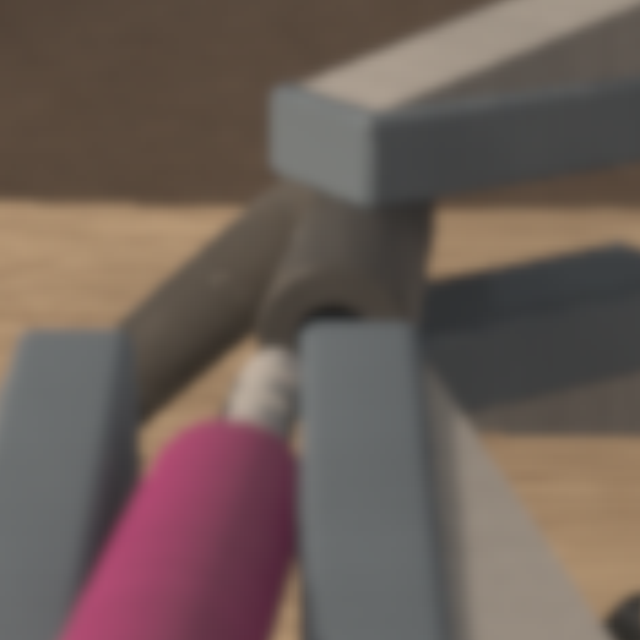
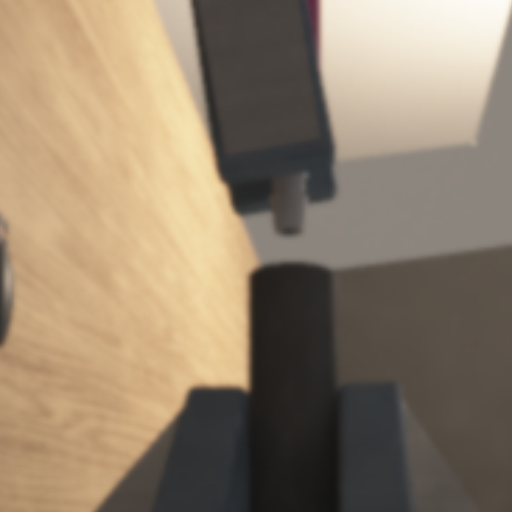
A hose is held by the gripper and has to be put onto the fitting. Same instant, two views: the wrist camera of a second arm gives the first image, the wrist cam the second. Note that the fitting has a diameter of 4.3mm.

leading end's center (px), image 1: (333, 340)
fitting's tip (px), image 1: (276, 377)
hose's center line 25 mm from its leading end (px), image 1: (368, 232)
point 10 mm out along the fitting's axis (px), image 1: (296, 324)
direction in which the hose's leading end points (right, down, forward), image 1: [-0.11, 0.08, -0.99]
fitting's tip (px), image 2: (289, 231)
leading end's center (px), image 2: (292, 273)
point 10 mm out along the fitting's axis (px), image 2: (290, 318)
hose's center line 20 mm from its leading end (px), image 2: (294, 458)
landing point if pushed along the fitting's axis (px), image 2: (291, 223)
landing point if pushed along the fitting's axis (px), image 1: (323, 371)

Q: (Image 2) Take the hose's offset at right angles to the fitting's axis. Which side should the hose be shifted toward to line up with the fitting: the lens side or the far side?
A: the far side

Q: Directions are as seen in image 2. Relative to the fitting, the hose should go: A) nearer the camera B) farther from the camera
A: B

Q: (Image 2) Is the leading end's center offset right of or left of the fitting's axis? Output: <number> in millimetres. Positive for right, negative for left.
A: 0.3
